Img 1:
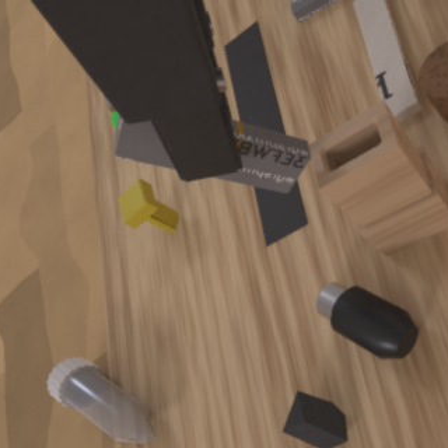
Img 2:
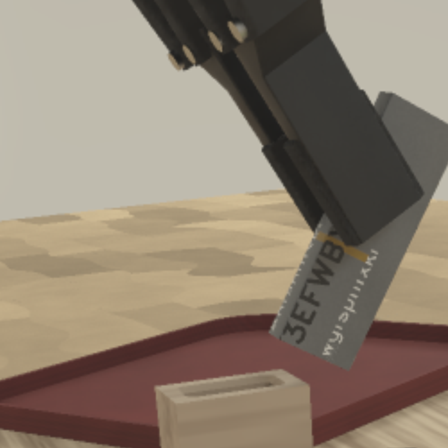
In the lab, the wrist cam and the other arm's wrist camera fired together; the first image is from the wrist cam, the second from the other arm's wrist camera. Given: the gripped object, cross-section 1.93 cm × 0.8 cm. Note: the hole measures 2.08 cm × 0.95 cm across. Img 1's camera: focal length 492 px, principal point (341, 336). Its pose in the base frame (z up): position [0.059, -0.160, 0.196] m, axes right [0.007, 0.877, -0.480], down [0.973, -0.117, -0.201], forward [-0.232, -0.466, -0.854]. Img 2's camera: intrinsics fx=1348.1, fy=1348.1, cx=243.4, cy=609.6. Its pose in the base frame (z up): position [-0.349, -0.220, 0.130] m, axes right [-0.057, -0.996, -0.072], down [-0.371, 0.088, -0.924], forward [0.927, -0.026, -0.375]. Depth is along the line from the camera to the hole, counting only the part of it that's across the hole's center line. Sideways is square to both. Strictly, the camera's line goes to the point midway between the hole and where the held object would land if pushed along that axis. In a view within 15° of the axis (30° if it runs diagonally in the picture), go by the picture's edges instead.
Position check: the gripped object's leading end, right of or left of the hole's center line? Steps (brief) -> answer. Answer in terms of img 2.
Tip at (308, 351), hole at (230, 385)
Gap along the axis ≈ 5.0 mm
Pushed straight in, it lands at (310, 373)
Its miss has a component of 79.7 px right
Scale that way ≈ 4.34 px/mm
Offset = 79.7 / 4.34 = 18.4 mm
=> Right
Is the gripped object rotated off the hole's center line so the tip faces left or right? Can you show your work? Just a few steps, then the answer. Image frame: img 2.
Tip at (308, 351)
50 mm back along its center line: (406, 145)
If it were straight, that would be at (296, 122)
The difference has a component of 110.5 px right
At about 4.56 px/mm, that's 110.5 / 4.56 = 24.2 mm
Its back end leans asin(24.2 / 50) = 29° that way, so its tip points left
=> Left
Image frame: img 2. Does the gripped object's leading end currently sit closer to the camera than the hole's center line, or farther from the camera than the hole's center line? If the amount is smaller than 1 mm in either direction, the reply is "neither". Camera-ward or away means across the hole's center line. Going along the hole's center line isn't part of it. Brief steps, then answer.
Img 2: tip at (308, 351), hole at (230, 385)
Img 1: tip at (296, 167), hole at (350, 145)
Let g be the gap along the axis, d the offset away from img 2's camera, and s the offset to the right in img 2
s ≈ 18.4 mm
In img 2 it looks 6.3 mm out along the axis: 0.98 g + 0.22 d - 0.01 s = 6.3
In img 1 it looks 7.5 mm out along the axis: 0.68 g - 0.58 d + 0.44 s = 7.5
Solving: g = 5.1 mm, d = 7.0 mm
=> Farther
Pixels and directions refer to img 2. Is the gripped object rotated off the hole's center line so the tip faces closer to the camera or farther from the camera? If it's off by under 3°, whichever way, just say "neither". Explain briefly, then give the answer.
If it were straight, the gripped object would be seen about 79° from end-on
It's seen about 87° from end-on
Its back end leans 87 - 79 = 8° farther from the camera, so its tip points closer to the camera
=> Closer
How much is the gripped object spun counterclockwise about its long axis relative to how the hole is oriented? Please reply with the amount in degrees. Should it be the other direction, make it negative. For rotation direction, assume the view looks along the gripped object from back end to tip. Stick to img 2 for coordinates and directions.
-1
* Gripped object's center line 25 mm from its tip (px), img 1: (228, 151)
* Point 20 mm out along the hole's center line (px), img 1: (320, 110)
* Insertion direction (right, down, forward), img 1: [0.48, 0.20, 0.85]
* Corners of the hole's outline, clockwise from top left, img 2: (181, 387), (267, 375), (280, 383), (192, 396)
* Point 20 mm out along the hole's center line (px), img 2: (224, 297)
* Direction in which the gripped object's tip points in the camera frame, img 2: [-0.42, 0.88, 0.24]
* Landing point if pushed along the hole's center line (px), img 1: (304, 174)
